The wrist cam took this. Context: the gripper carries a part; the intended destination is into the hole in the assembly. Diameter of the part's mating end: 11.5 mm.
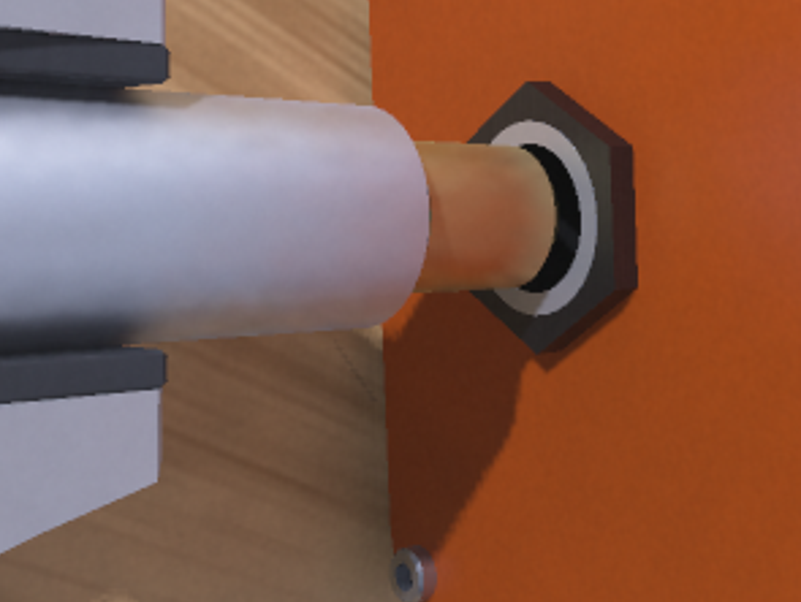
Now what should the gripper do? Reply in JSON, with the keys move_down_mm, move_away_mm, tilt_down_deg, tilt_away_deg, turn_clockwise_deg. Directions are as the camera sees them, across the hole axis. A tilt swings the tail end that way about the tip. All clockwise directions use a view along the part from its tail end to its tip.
{"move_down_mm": 0.1, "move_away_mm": -0.2, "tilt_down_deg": 3, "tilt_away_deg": 1, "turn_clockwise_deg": 0}
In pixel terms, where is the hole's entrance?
[531, 218]
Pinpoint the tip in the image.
[526, 216]
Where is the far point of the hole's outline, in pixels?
[484, 221]
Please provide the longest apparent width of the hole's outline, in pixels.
149 px
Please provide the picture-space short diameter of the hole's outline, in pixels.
96 px
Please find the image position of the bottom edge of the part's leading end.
[527, 266]
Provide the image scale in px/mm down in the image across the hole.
12.3
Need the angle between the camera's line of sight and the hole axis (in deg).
53°
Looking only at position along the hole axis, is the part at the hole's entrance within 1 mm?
yes
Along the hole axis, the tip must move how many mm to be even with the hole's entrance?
0 mm
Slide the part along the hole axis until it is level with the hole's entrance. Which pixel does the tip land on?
[529, 216]
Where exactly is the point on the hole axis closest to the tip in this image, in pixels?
[527, 218]
